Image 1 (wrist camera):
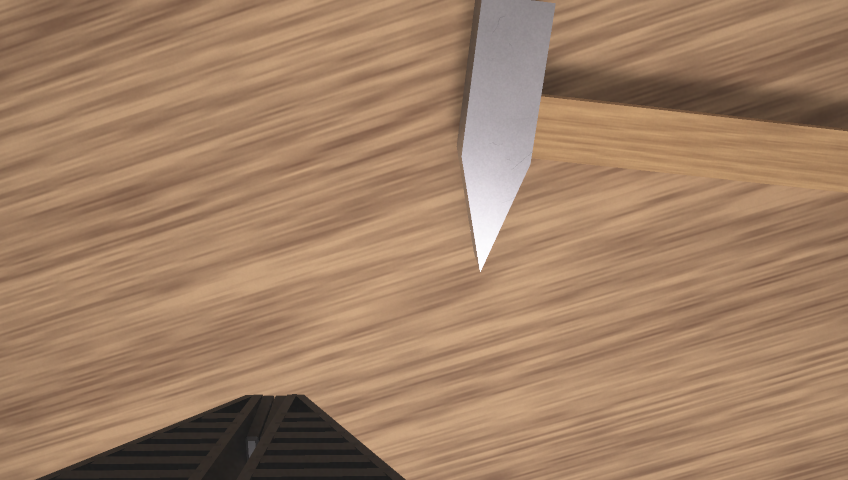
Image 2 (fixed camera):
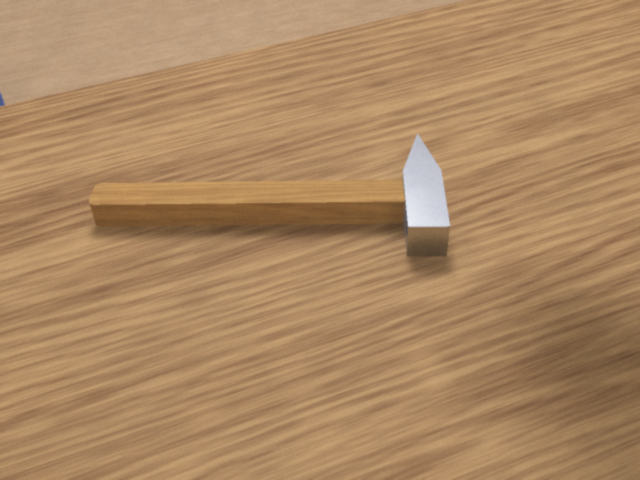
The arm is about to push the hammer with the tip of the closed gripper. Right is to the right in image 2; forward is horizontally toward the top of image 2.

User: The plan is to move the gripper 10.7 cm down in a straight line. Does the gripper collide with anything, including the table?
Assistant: No.
